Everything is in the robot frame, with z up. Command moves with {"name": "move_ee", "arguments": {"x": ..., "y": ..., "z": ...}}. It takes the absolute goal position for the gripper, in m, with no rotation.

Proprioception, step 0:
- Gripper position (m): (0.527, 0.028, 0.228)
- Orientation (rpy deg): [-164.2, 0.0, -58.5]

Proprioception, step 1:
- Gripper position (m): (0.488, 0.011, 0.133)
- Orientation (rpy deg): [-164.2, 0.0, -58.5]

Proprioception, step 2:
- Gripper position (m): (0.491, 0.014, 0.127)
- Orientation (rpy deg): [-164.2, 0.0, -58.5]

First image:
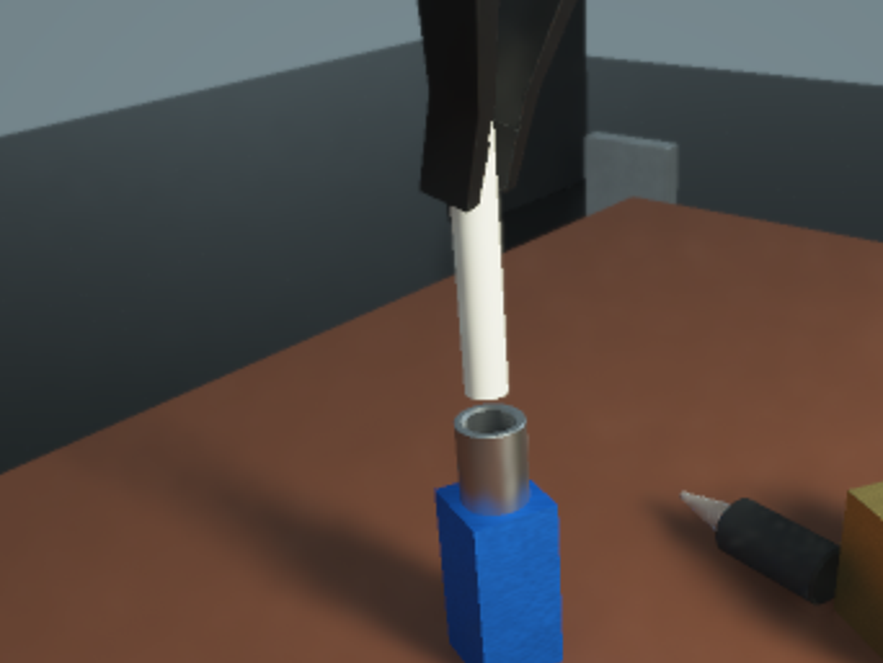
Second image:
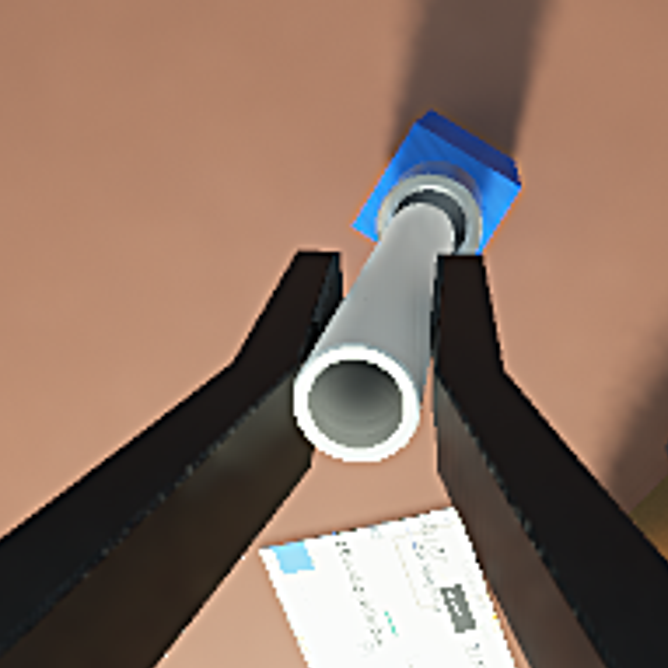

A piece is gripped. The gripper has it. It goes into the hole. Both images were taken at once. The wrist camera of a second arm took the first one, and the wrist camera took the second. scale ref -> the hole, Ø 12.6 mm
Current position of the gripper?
(0.491, 0.014, 0.127)
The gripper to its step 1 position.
{"name": "move_ee", "arguments": {"x": 0.488, "y": 0.011, "z": 0.133}}
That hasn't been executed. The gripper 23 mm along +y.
{"name": "move_ee", "arguments": {"x": 0.491, "y": 0.037, "z": 0.127}}
